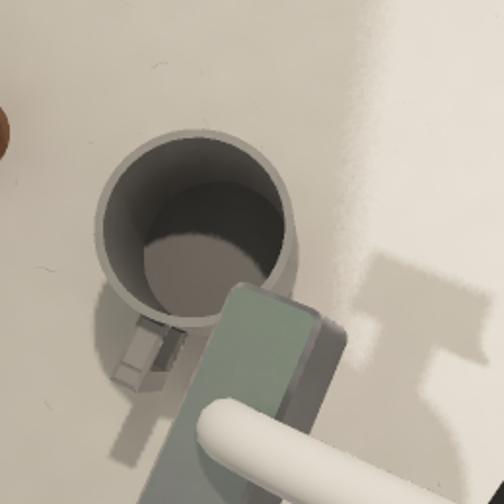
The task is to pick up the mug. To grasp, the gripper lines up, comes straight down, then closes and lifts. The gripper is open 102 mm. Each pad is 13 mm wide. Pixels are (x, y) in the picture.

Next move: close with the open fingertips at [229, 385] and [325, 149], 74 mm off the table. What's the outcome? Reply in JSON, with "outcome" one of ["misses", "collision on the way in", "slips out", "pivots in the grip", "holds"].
{"outcome": "slips out"}
